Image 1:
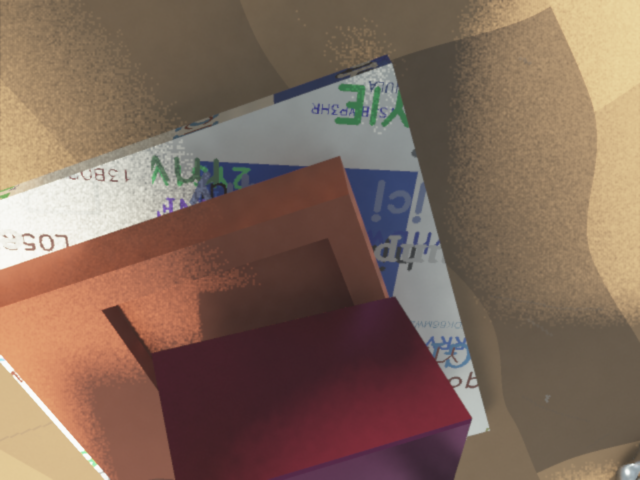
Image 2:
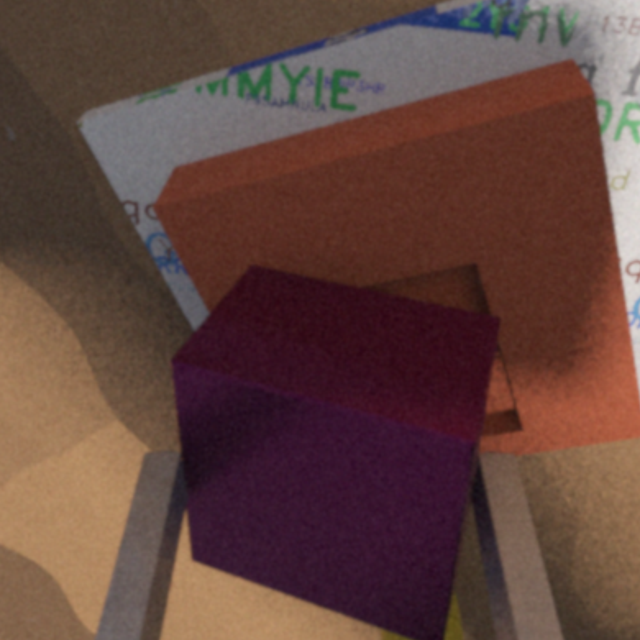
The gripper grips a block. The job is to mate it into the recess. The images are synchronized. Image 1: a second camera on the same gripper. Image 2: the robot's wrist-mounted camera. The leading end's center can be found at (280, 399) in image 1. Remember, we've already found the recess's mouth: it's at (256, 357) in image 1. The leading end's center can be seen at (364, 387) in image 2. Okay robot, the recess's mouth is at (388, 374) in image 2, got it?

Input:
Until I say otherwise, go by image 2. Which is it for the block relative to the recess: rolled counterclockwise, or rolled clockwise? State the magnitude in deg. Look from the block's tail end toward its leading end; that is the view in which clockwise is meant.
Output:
19 degrees clockwise
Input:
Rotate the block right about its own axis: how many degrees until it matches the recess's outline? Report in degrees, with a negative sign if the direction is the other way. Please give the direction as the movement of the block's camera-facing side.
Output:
-19
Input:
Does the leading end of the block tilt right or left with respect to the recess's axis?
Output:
Right
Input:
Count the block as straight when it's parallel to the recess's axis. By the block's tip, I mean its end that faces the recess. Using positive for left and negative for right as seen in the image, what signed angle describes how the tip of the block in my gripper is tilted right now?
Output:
-15°
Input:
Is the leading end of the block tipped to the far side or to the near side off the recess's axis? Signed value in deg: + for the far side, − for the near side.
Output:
6
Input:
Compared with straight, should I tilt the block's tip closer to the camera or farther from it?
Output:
Closer to the camera.
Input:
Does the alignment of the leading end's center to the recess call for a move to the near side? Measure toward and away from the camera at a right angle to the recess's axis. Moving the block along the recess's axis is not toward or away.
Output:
No
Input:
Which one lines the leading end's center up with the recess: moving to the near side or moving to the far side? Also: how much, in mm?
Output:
4.3 mm to the far side
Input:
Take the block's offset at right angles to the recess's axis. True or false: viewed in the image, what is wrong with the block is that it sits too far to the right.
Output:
False
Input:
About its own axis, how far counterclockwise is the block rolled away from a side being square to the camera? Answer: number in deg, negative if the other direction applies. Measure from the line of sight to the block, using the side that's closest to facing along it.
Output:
15
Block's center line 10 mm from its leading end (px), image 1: (296, 441)
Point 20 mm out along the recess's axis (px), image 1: (256, 438)
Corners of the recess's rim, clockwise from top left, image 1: (100, 310), (327, 237), (390, 397), (200, 451)
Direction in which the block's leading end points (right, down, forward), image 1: [-0.32, -0.61, 0.73]
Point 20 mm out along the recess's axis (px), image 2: (388, 460)
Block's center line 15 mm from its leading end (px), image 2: (338, 446)
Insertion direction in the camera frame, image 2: [0.08, -0.52, 0.85]
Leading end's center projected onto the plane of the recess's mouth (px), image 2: (366, 357)
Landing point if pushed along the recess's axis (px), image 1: (279, 371)
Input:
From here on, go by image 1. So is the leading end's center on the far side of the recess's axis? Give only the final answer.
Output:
Yes
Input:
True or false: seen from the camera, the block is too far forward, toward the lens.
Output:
False
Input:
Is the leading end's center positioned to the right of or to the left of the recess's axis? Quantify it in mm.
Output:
4.6 mm right
